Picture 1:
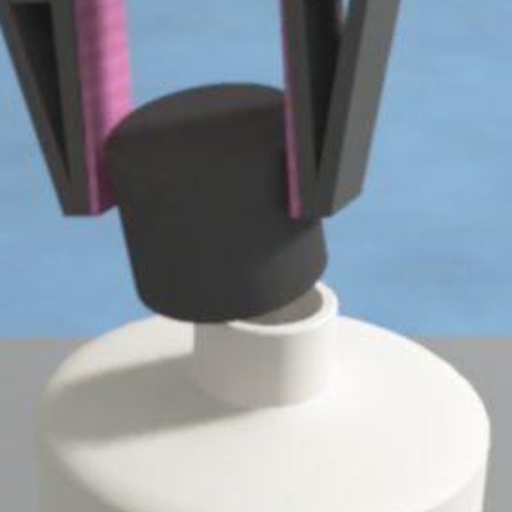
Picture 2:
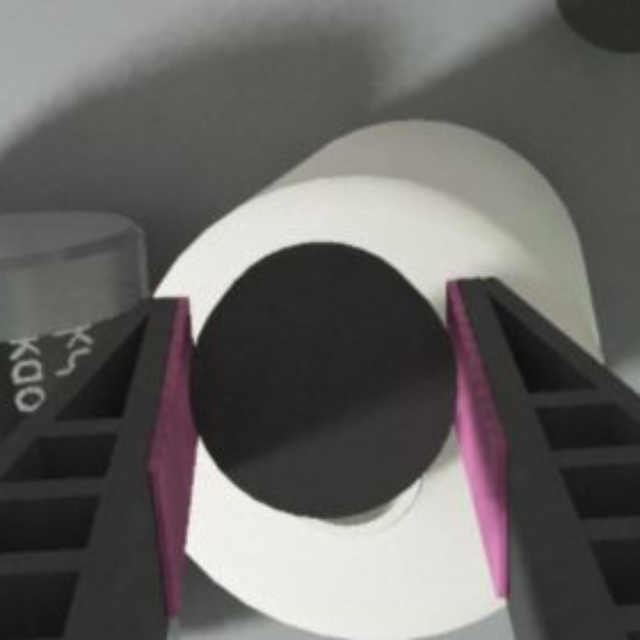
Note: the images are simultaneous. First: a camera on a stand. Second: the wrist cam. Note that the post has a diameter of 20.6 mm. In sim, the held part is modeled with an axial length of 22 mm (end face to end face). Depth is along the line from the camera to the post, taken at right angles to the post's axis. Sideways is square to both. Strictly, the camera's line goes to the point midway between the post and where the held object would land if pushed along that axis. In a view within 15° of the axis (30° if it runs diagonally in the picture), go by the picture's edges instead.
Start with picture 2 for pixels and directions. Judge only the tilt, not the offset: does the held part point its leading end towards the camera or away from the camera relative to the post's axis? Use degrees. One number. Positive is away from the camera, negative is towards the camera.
10.8

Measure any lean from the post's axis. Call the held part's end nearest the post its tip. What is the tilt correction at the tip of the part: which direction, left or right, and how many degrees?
Right, 5.1°

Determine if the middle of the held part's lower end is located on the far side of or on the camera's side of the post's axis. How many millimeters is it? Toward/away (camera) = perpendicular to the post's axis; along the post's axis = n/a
camera's side, 15.1 mm

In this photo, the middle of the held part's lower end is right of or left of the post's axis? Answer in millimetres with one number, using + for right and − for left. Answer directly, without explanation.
-7.9
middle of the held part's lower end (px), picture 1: (231, 272)
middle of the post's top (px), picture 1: (265, 298)
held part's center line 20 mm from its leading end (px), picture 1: (206, 142)
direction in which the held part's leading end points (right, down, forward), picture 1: [0.20, 0.82, 0.53]
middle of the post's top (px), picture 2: (343, 462)
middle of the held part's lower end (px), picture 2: (321, 356)
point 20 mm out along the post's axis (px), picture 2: (318, 523)
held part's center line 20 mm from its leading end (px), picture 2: (323, 382)
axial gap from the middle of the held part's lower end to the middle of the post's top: 12.4 mm
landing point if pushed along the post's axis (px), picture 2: (336, 330)
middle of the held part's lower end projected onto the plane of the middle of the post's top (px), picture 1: (228, 351)

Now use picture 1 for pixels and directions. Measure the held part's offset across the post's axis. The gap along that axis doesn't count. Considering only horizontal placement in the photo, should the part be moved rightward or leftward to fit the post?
It should be moved rightward.
